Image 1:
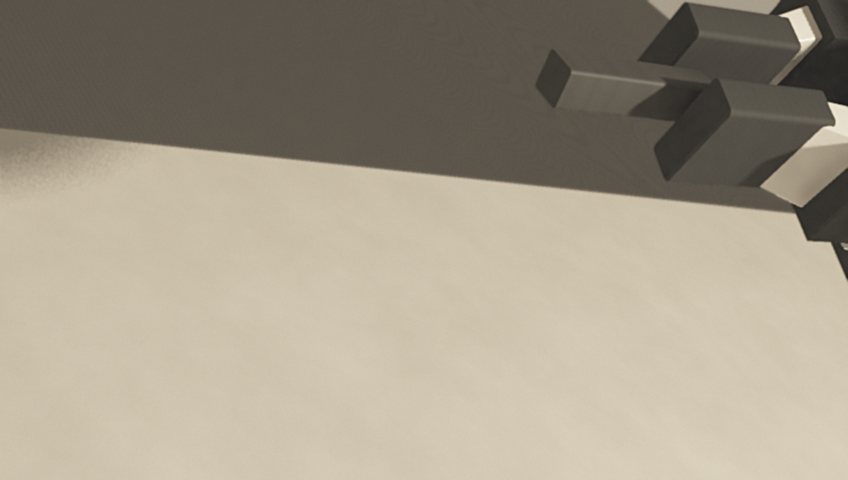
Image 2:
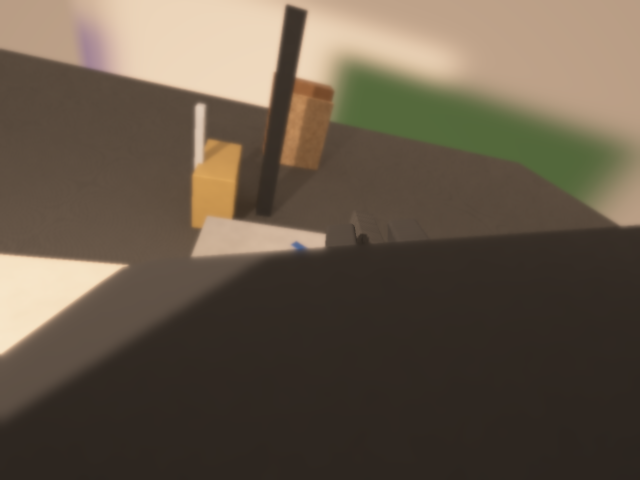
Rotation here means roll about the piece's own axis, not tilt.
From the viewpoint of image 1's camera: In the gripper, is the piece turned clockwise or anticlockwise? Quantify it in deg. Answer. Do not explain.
anticlockwise, 20°

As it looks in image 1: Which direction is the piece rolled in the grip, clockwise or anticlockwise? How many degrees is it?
anticlockwise, 20°

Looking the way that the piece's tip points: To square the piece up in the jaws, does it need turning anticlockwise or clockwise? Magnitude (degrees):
anticlockwise, 20°
